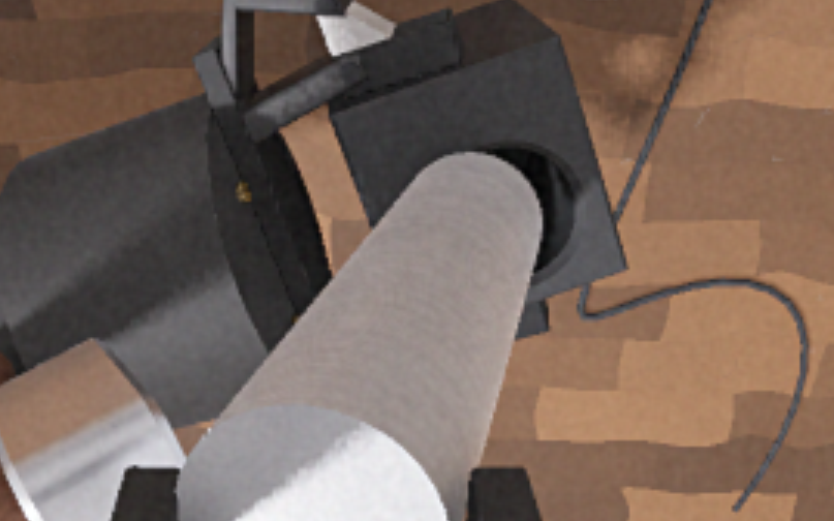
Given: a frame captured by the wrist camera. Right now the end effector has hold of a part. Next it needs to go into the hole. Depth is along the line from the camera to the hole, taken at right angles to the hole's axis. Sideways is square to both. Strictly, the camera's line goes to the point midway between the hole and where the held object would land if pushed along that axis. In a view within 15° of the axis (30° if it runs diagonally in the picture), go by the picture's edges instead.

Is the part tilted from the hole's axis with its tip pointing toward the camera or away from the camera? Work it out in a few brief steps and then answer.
Tip at (471, 222)
50 mm back along its center line: (433, 296)
If it were straight, that would be at (508, 316)
The difference has a component of 44.5 px toward the camera
At about 5.36 px/mm, that's 44.5 / 5.36 = 8.3 mm
Its tail end leans asin(8.3 / 50) = 10° that way, so its tip points away from the camera
Answer: away

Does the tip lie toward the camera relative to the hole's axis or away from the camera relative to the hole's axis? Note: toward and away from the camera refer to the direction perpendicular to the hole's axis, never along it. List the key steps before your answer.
Tip at (471, 222), hole at (509, 217)
Gap along the axis ≈ 4.1 mm
Pushed straight in, it lands at (469, 216)
Its miss has a component of 17.8 px toward the camera
Scale that way ≈ 4.34 px/mm
Offset = 17.8 / 4.34 = 4.1 mm
Answer: toward

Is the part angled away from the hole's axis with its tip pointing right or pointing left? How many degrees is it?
right, 12°
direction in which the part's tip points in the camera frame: [0.24, -0.29, 0.93]
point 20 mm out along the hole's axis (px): (524, 249)
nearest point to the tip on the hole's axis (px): (512, 223)
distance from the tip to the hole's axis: 8.8 mm
